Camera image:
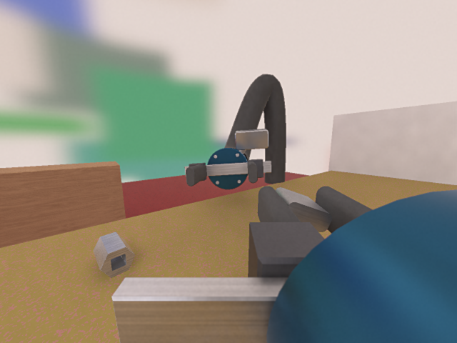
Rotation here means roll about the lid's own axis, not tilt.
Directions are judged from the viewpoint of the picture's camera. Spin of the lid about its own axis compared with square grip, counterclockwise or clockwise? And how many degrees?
Clockwise, 19°
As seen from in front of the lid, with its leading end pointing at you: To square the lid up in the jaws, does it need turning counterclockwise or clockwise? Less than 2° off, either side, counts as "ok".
Clockwise
